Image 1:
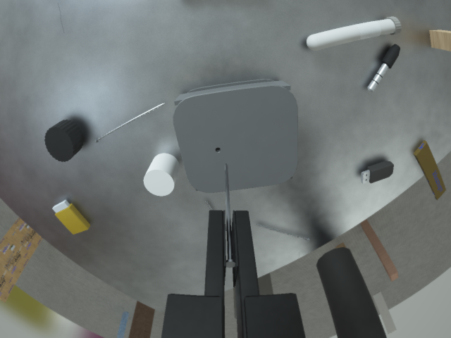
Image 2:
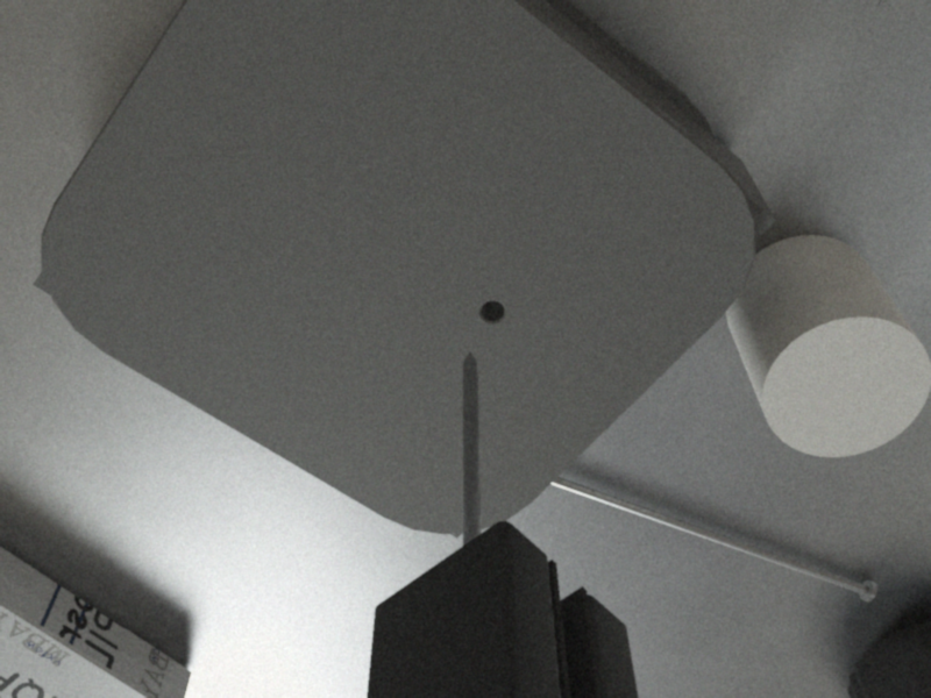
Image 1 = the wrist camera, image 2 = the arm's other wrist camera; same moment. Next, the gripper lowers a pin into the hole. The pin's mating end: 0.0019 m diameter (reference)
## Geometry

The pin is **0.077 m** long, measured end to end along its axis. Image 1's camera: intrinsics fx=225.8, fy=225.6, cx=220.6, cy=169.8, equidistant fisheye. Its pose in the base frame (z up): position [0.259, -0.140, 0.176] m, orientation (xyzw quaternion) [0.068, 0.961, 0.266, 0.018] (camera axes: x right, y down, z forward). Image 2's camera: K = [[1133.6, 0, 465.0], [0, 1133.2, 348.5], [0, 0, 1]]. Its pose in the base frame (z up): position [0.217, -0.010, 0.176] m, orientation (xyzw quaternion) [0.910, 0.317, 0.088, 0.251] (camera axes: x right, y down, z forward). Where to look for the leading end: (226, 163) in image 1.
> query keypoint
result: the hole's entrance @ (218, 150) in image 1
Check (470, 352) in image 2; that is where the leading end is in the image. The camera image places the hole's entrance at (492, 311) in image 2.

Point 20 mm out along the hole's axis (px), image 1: (217, 163)
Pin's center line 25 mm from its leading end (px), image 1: (227, 185)
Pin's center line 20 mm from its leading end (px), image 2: (471, 441)
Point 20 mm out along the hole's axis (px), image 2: (496, 385)
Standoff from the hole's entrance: 0.0188 m
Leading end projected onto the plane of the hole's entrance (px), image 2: (469, 286)
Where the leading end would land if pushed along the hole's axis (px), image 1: (225, 150)
